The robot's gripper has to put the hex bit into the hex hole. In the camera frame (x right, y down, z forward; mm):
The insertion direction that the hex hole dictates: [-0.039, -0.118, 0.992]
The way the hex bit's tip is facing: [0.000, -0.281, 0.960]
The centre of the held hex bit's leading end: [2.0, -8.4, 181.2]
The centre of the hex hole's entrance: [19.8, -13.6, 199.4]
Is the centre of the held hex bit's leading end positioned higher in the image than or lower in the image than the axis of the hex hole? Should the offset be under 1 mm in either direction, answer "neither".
lower
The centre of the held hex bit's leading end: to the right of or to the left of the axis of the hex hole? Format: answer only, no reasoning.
left
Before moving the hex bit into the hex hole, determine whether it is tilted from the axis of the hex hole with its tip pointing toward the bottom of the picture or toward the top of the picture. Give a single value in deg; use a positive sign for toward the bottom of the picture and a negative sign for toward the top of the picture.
-9.5
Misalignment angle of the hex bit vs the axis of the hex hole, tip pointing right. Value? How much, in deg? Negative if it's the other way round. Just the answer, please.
2.2
